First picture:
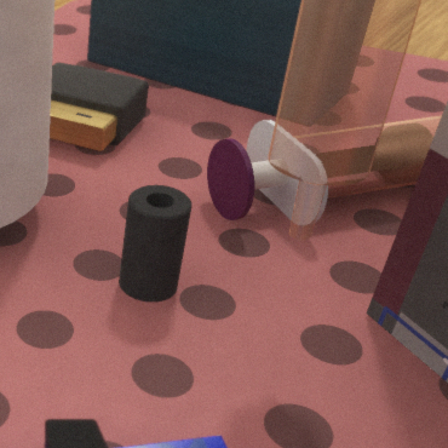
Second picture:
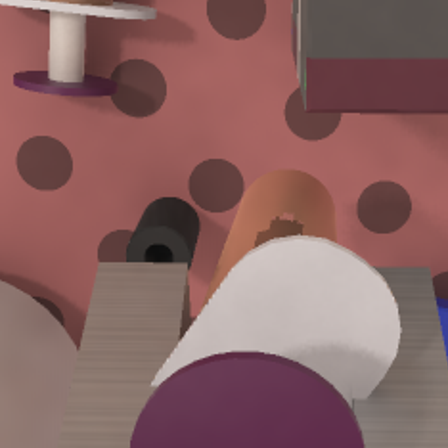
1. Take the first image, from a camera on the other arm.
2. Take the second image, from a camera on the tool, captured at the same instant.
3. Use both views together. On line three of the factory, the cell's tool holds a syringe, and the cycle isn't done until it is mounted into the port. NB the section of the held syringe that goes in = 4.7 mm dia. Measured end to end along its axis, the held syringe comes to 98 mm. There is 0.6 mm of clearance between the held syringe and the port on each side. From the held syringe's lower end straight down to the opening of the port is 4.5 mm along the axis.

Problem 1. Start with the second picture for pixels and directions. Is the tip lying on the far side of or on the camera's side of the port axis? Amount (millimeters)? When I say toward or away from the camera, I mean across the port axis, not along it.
18 mm to the camera's side
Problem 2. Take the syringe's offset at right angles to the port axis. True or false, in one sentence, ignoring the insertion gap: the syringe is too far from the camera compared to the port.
False, it is not too far from the camera.
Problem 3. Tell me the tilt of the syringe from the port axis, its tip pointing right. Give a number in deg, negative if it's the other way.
4
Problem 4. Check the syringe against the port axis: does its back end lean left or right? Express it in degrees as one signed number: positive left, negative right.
4
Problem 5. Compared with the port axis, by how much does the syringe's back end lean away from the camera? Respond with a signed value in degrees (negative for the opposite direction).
-1
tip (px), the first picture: [299, 234]
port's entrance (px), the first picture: [160, 200]
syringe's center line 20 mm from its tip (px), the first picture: [325, 133]
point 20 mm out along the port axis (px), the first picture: [173, 111]
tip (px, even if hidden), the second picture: [290, 197]
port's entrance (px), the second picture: [158, 257]
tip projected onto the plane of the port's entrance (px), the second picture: [290, 191]
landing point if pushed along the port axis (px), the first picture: [294, 254]
